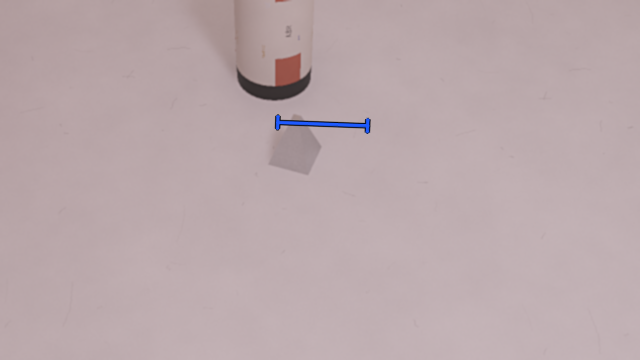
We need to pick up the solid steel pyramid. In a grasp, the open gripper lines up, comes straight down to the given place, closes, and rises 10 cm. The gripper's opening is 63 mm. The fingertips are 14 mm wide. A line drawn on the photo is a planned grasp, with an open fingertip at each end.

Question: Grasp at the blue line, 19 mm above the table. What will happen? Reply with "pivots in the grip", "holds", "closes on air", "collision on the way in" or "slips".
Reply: slips
